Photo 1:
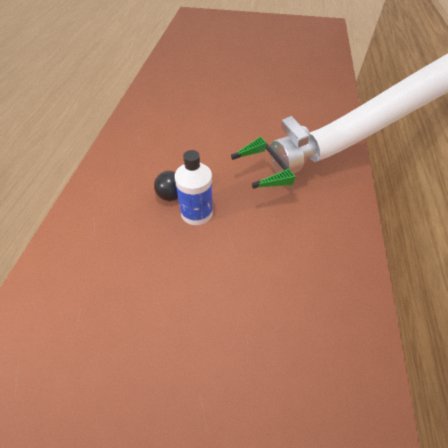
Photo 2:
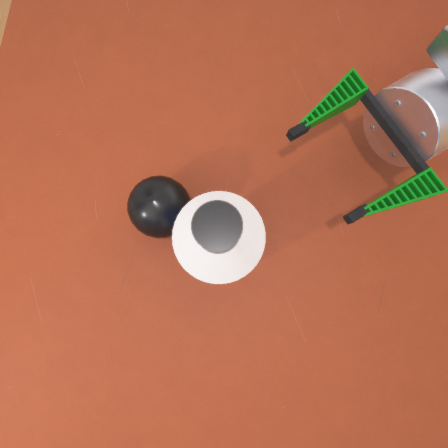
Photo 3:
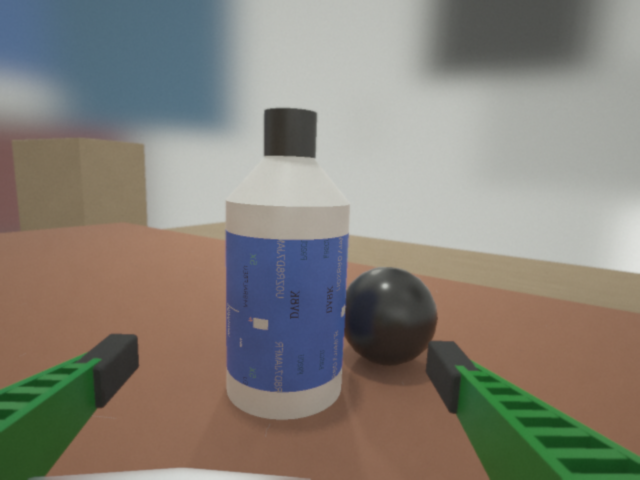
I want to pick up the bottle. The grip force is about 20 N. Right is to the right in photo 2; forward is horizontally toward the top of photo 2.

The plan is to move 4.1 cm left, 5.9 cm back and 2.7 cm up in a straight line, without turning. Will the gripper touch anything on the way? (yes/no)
no
